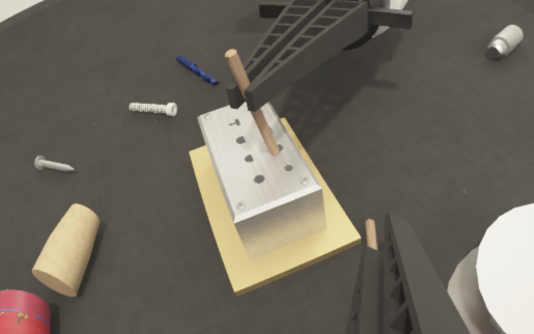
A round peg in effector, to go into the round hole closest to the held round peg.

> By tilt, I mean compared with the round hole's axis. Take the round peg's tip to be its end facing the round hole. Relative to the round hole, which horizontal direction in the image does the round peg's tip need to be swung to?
Left
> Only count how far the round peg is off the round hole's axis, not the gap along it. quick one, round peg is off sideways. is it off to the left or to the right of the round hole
to the left
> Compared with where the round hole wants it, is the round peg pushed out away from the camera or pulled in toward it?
Pulled in
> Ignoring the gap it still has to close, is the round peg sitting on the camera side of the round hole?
Yes
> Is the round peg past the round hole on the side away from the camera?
No
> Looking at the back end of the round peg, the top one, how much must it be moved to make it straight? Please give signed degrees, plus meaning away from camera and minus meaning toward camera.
+3.7°
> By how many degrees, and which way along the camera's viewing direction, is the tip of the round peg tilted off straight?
3.7° away from the camera
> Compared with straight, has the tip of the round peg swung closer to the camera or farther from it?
farther
